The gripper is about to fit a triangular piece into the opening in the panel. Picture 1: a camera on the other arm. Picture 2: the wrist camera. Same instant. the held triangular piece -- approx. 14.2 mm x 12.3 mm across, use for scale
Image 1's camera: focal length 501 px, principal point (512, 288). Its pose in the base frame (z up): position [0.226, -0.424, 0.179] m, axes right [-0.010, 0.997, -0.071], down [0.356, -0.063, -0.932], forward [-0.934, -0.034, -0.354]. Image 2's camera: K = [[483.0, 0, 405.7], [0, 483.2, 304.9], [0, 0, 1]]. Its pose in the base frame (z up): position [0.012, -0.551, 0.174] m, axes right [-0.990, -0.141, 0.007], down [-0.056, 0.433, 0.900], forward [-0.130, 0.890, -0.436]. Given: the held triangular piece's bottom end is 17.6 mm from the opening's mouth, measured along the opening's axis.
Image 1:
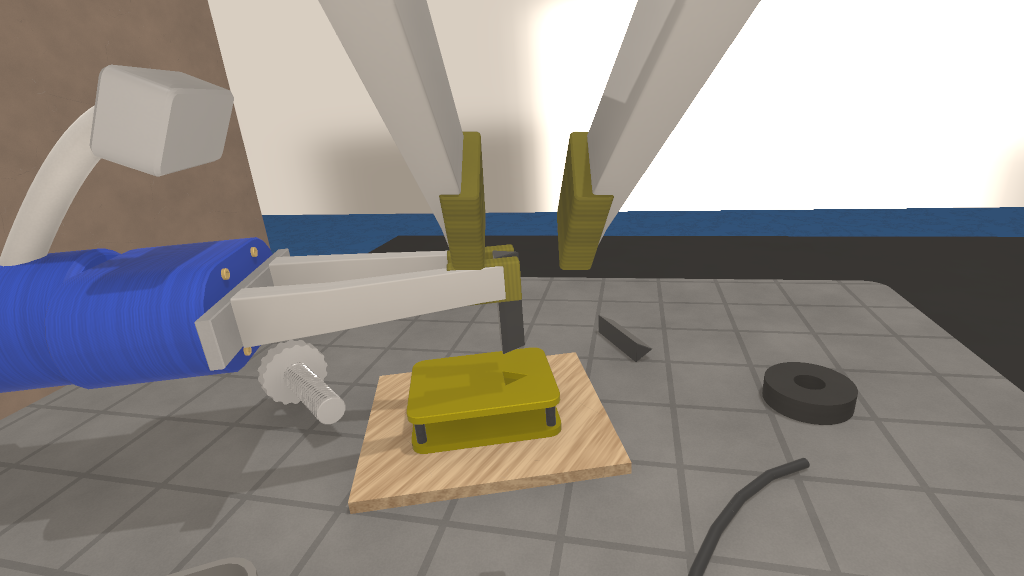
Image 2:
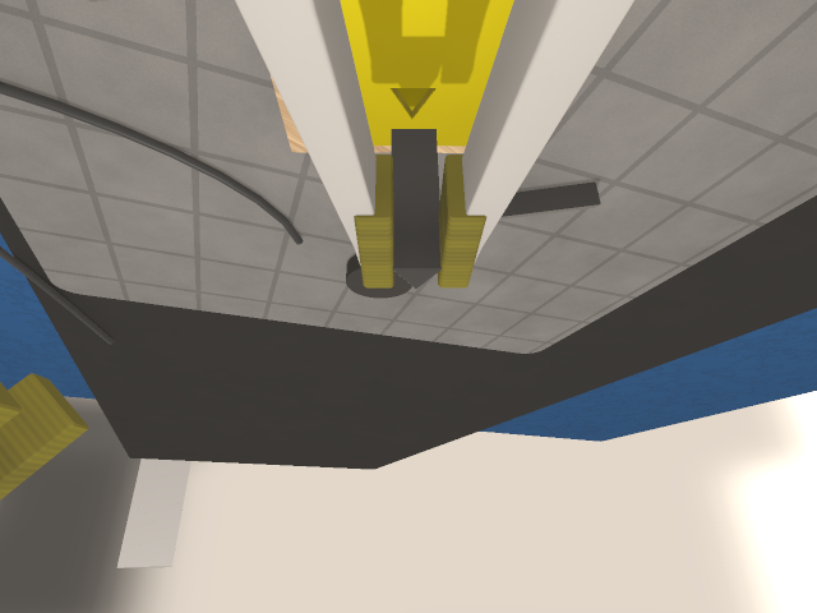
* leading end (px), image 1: (509, 347)
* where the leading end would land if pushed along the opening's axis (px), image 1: (511, 376)
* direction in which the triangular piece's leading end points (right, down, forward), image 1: [0.07, 0.93, 0.35]
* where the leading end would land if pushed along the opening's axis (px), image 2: (412, 98)
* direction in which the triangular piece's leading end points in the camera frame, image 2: [-0.01, -0.90, 0.44]
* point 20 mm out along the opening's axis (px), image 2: (413, 143)
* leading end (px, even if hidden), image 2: (413, 137)
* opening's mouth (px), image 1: (512, 376)
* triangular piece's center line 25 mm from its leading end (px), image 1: (505, 303)
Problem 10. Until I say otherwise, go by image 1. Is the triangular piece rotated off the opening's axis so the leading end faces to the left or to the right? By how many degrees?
0 degrees
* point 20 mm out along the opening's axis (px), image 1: (509, 343)
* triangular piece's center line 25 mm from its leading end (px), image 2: (415, 199)
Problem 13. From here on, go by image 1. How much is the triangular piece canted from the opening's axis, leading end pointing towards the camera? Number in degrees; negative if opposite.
0
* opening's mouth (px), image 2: (412, 99)
